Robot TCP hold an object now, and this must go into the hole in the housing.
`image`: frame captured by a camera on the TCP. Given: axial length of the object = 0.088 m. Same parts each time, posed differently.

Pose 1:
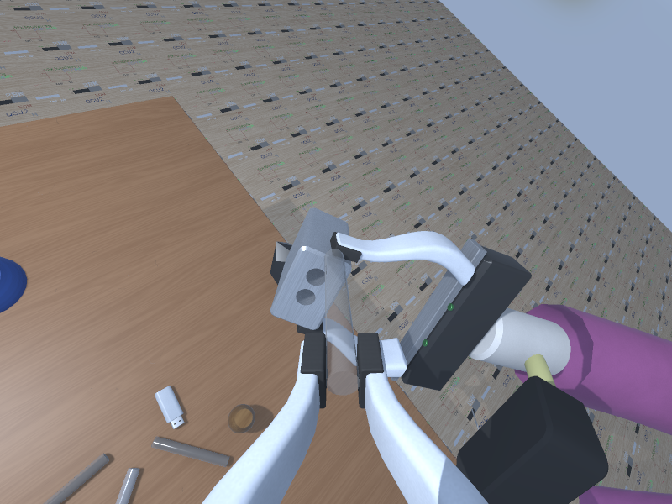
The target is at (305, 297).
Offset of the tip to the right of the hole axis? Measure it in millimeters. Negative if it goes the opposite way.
+14
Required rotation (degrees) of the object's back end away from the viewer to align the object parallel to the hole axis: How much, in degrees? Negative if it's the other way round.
0
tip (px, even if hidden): (334, 256)
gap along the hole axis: 0 mm

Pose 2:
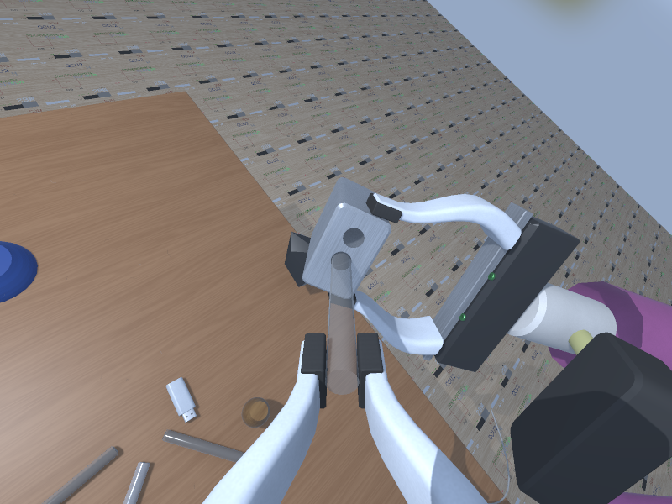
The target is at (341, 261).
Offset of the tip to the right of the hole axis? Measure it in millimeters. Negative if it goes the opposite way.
0
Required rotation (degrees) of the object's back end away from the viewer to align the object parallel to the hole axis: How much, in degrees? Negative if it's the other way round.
0
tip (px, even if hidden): (341, 261)
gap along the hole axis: 0 mm

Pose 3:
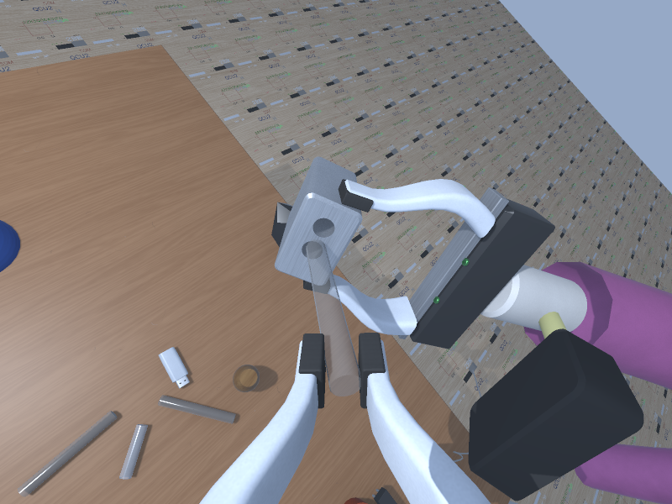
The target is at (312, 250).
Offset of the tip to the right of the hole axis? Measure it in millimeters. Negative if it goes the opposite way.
+2
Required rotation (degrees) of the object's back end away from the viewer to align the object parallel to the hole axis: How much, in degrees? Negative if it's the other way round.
+1
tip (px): (315, 247)
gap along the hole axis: 2 mm

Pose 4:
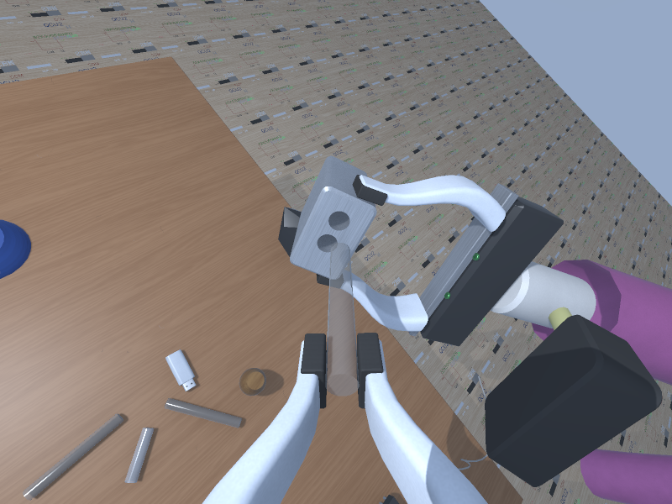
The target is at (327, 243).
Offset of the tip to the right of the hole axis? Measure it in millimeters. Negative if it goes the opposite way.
+8
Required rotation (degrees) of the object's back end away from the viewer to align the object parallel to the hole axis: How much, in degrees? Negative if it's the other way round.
0
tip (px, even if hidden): (340, 250)
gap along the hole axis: 7 mm

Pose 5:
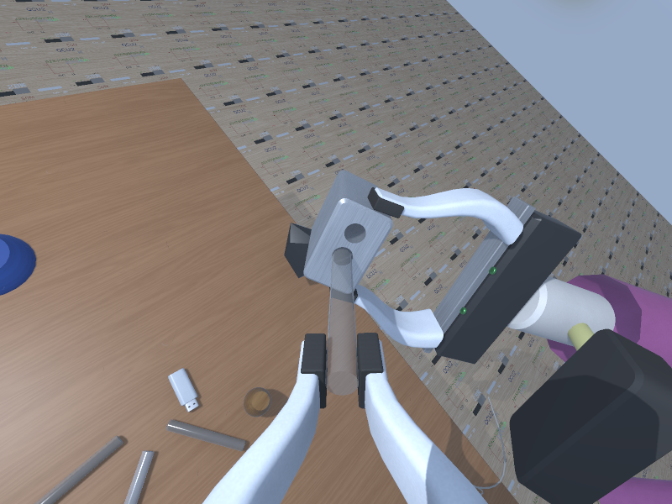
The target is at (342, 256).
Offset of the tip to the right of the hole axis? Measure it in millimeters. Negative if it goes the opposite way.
0
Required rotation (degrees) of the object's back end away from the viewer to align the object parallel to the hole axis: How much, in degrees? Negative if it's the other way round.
0
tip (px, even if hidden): (341, 256)
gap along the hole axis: 1 mm

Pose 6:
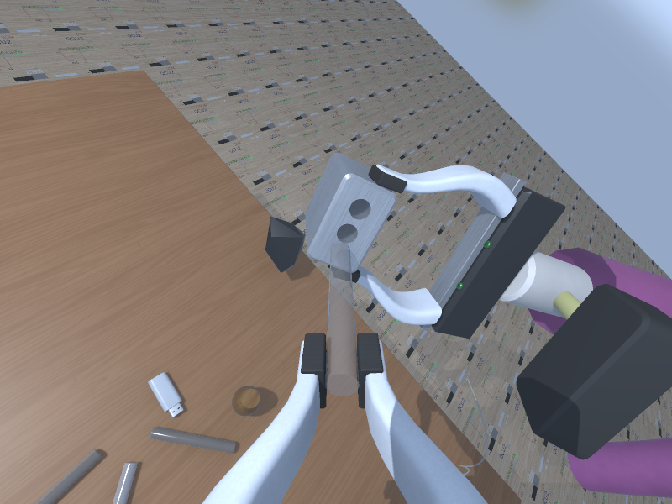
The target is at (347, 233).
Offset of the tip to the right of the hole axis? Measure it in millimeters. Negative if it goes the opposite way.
-7
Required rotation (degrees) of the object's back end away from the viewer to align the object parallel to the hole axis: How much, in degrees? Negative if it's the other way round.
-2
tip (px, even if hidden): (340, 250)
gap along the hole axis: 5 mm

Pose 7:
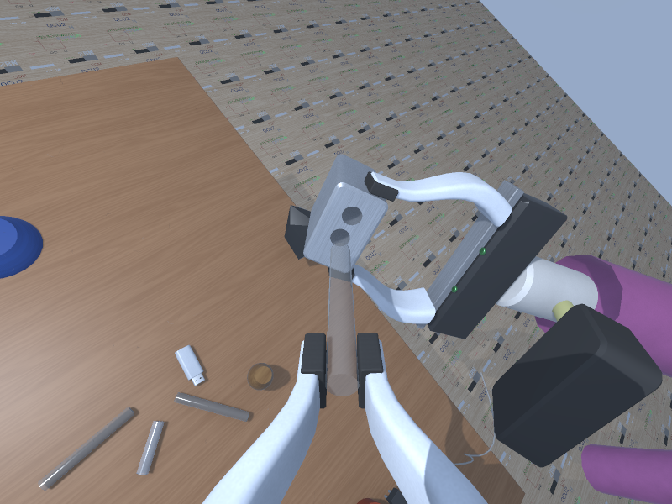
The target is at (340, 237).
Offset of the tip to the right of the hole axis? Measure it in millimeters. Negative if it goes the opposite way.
0
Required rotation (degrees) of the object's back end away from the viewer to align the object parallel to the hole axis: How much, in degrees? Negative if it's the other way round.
0
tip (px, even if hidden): (340, 250)
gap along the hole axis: 15 mm

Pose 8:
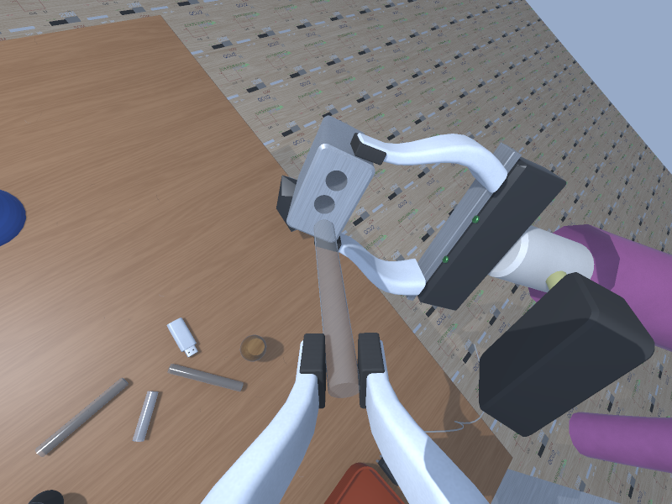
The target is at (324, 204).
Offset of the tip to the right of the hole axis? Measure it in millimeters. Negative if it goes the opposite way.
+1
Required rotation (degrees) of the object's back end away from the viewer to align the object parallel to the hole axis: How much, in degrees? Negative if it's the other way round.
-7
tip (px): (323, 227)
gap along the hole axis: 18 mm
